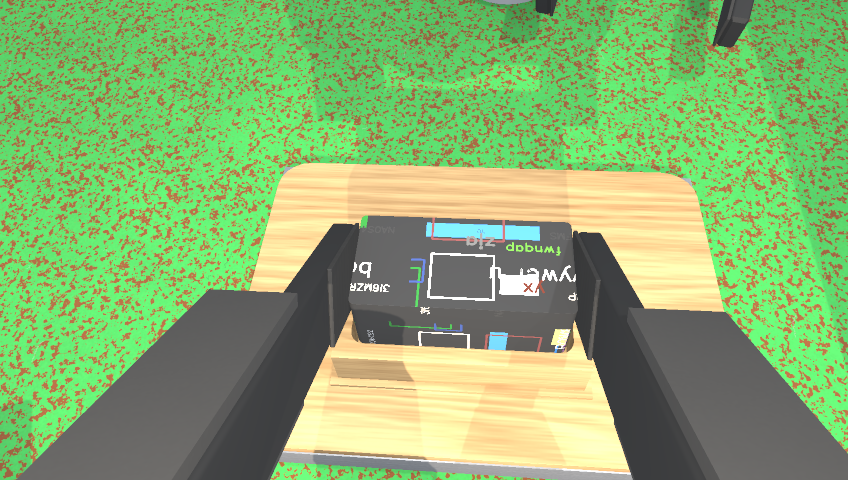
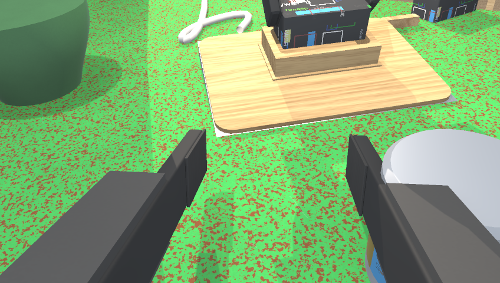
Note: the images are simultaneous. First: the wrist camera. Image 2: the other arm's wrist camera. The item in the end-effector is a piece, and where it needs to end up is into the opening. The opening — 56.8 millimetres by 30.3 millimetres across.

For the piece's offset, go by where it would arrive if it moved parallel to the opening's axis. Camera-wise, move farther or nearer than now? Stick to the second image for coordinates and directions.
Nearer
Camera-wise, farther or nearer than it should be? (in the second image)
Farther
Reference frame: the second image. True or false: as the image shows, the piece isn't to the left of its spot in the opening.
False
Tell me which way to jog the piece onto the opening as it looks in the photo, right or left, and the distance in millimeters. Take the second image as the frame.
Right, 0.8 millimeters
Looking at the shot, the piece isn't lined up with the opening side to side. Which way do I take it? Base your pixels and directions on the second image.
Right
